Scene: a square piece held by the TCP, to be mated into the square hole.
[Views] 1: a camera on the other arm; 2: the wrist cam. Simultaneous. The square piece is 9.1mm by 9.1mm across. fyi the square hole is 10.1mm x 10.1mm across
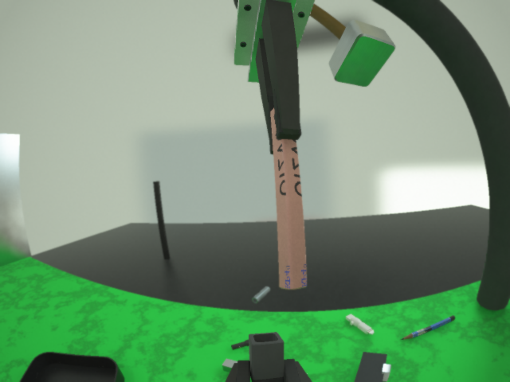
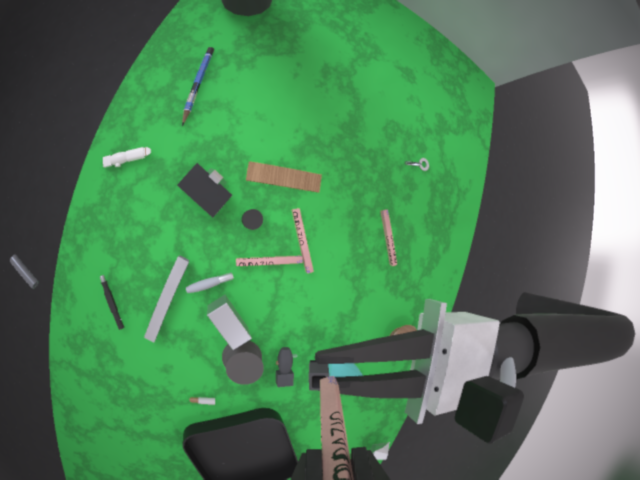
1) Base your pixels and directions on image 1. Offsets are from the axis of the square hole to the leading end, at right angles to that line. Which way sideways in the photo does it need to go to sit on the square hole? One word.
left

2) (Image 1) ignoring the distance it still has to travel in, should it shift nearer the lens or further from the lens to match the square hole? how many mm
further from the lens, 3.1 mm

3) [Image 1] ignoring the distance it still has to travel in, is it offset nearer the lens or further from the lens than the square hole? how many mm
nearer the lens, 3.1 mm

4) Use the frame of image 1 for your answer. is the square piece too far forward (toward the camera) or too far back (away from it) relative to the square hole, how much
too far forward, 3.1 mm
